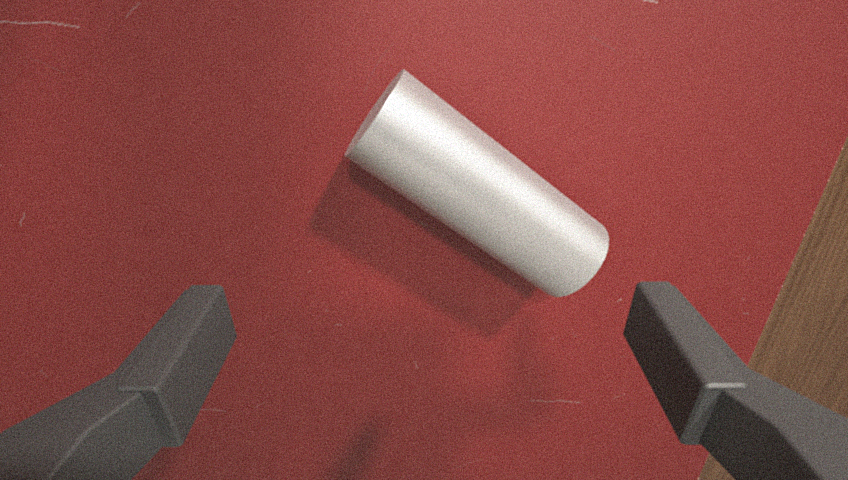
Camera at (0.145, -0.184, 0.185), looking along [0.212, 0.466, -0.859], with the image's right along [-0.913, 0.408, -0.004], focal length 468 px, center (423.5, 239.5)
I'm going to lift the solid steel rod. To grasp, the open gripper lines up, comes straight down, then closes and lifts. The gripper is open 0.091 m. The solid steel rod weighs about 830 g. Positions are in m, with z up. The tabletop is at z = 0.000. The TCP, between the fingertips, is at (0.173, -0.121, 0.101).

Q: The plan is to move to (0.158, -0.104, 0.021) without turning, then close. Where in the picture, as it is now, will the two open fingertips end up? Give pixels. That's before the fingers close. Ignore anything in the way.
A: (361, 197) and (597, 195)

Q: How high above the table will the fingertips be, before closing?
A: 0.021 m

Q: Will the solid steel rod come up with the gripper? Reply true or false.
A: false

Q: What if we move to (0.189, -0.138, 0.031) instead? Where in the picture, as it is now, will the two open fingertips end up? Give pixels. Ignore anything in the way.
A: (234, 161) and (495, 159)

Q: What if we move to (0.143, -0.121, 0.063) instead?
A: (363, 194) and (684, 191)
